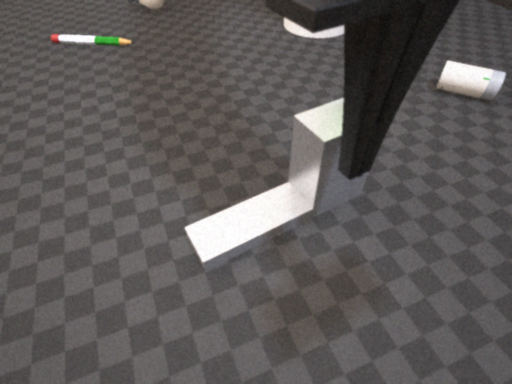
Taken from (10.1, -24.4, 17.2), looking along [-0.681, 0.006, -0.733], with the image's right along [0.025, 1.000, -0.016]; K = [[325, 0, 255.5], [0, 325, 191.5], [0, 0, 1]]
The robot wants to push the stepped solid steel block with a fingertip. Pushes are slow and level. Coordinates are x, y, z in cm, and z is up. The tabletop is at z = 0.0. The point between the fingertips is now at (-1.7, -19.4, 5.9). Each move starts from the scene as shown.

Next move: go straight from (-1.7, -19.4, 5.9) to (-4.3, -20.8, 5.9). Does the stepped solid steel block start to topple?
Yes.

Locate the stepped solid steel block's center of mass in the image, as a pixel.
(313, 172)

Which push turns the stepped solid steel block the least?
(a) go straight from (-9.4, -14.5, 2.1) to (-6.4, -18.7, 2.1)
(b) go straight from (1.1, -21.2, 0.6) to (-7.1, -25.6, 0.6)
(a)

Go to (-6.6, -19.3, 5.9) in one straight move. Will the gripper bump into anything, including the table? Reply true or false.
true
